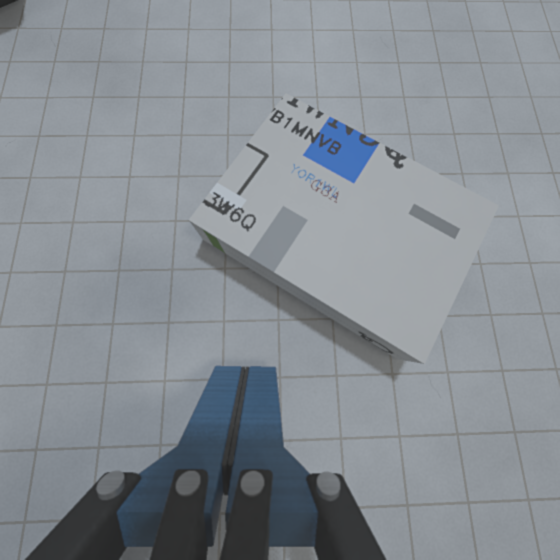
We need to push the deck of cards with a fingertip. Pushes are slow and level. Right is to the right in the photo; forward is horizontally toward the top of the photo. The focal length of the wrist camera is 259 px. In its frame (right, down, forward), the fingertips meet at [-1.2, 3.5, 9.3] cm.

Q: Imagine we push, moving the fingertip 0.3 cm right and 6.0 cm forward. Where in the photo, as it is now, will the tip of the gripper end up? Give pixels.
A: [256, 222]

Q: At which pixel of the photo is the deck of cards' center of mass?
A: [340, 223]

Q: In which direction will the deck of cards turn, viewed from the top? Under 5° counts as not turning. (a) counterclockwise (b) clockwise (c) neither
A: b

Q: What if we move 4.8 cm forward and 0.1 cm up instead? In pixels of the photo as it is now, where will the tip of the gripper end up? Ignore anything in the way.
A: [248, 249]

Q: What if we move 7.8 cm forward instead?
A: [250, 184]
